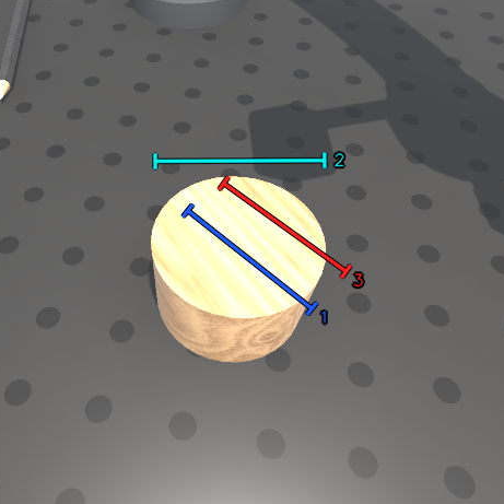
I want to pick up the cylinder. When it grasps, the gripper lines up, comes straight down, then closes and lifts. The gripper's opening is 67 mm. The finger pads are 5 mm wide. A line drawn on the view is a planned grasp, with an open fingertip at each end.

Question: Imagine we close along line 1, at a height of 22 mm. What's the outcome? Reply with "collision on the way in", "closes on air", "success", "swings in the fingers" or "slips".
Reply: success
